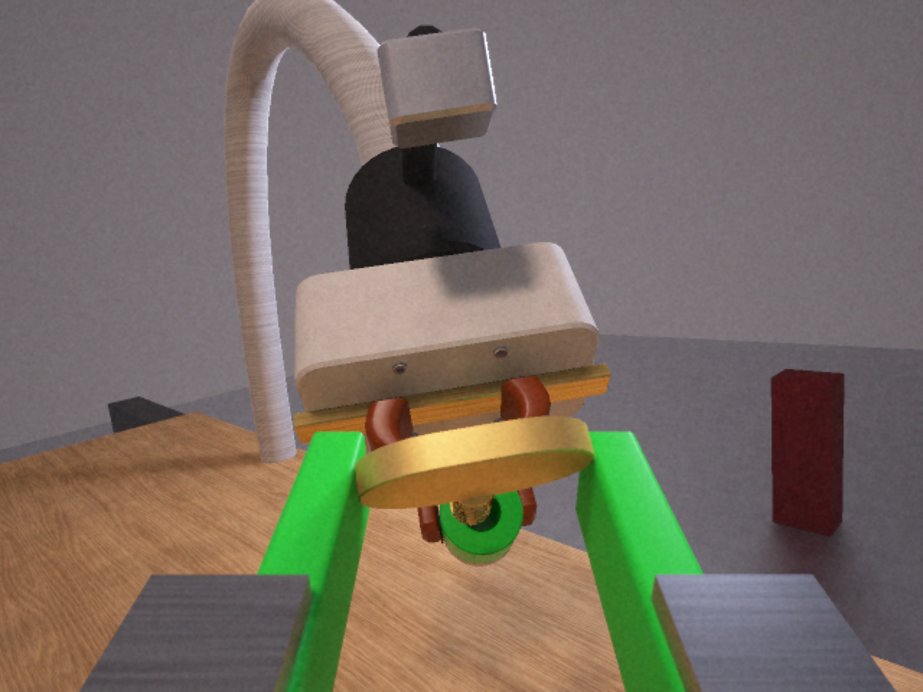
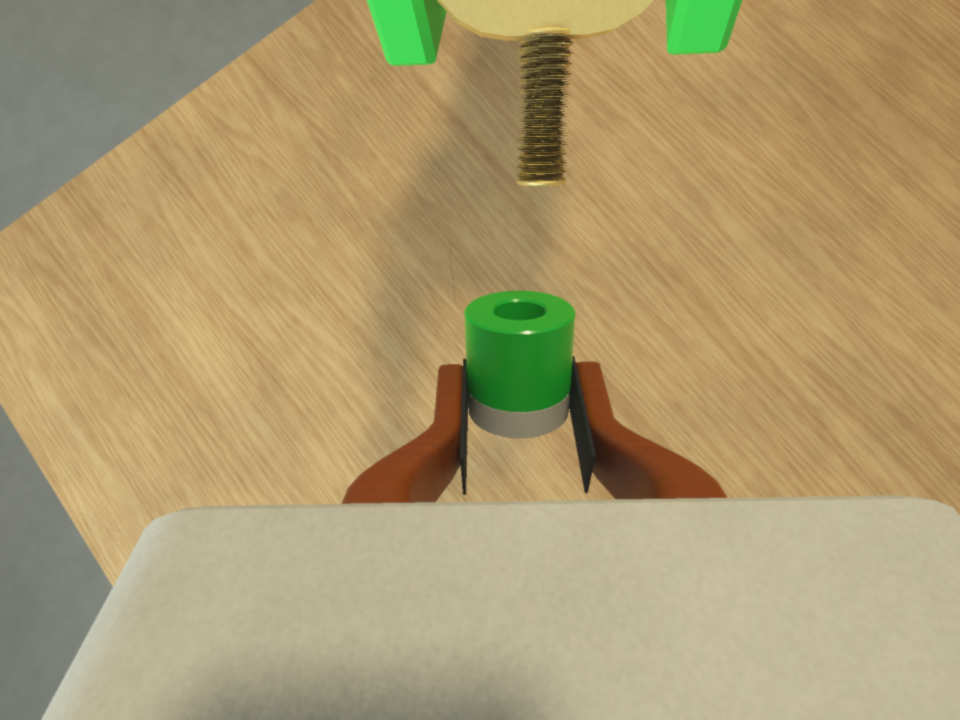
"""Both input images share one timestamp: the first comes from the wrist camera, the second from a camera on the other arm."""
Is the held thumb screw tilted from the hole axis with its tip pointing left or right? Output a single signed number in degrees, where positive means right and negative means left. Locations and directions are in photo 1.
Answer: 0
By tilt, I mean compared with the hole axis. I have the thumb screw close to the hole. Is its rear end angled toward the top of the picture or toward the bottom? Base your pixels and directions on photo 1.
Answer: Bottom
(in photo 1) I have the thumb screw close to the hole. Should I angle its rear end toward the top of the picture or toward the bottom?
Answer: Top
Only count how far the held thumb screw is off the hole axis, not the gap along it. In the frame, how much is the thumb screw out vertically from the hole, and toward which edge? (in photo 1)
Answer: 4 mm, toward the bottom edge
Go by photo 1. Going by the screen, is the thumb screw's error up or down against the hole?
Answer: The error is down on the screen.
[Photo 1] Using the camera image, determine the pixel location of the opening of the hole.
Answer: (481, 511)
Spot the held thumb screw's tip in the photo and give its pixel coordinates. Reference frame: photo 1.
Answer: (470, 504)
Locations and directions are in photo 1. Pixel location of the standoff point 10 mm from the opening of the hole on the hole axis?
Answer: (482, 503)
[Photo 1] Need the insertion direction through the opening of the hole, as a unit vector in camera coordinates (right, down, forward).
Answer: [0.00, 0.45, 0.90]
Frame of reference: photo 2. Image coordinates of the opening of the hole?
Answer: (519, 309)
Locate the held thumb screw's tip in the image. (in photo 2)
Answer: (541, 183)
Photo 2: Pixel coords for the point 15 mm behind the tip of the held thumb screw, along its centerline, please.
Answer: (543, 96)
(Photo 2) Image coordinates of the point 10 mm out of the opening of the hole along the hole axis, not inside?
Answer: (520, 263)
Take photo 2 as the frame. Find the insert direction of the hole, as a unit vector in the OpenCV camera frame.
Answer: [0.02, 0.88, 0.47]
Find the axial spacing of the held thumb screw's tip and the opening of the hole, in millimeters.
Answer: 25
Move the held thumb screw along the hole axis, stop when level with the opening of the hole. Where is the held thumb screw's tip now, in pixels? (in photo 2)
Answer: (537, 303)
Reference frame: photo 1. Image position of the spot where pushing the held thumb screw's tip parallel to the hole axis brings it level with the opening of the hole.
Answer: (468, 524)
